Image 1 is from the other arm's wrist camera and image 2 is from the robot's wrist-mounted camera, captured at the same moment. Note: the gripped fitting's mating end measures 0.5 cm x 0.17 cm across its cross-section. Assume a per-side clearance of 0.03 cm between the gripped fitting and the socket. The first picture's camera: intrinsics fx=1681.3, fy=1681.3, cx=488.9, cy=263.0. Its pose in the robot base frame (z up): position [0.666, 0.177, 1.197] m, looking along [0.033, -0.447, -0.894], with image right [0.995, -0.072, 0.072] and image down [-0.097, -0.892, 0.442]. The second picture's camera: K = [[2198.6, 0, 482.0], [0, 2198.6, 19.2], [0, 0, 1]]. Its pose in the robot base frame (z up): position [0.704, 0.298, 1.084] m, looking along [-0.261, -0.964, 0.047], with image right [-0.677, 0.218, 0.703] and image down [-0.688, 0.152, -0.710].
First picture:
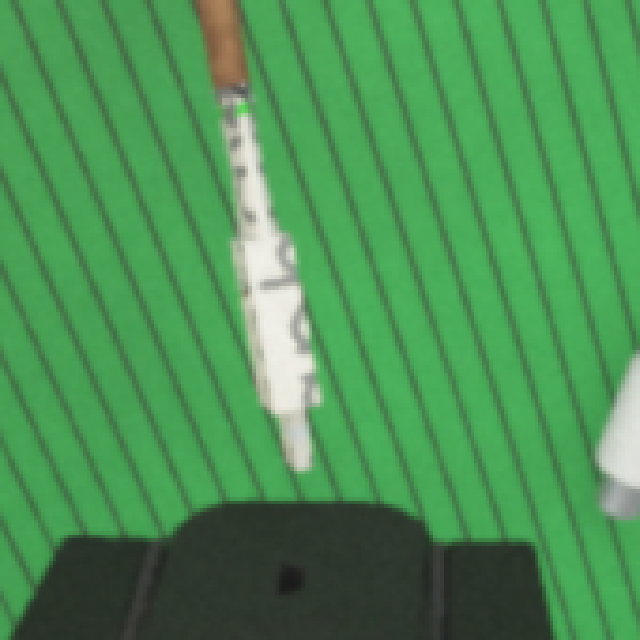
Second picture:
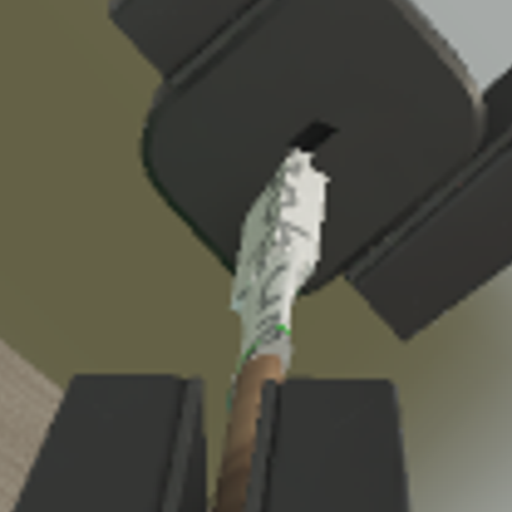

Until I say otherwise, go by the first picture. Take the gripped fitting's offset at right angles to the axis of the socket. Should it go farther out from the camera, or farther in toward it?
Farther in toward the camera, 1.6 mm.
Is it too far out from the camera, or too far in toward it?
Too far out from the camera, 1.6 mm.
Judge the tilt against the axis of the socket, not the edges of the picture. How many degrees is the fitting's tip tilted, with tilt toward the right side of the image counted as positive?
9°
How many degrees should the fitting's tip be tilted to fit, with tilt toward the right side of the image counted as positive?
-9°
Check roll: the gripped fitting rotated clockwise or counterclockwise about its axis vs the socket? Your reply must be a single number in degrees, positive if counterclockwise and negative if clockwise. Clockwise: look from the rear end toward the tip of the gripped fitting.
18
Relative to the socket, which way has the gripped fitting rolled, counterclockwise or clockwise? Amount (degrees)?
18° counterclockwise
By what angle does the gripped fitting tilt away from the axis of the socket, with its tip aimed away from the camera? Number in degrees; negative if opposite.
-18
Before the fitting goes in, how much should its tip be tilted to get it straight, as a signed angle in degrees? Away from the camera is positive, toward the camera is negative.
+18°
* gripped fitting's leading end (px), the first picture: [301, 465]
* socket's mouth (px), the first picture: [291, 578]
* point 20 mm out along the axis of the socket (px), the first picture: [285, 378]
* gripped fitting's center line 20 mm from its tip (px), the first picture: [260, 243]
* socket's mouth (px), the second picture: [308, 140]
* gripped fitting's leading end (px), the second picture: [290, 166]
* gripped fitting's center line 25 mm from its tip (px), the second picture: [268, 316]
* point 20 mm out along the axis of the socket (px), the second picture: [313, 182]
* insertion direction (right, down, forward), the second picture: [-0.10, -0.14, 0.99]
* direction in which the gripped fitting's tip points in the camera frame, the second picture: [0.00, -0.45, 0.89]
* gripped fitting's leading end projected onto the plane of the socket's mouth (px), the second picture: [289, 144]
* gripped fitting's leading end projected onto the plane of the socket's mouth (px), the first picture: [304, 568]
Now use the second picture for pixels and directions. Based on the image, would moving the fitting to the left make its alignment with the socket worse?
Yes
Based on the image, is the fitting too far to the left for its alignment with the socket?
Yes
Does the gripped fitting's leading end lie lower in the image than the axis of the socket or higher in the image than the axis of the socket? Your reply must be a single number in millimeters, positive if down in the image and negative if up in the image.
0.4
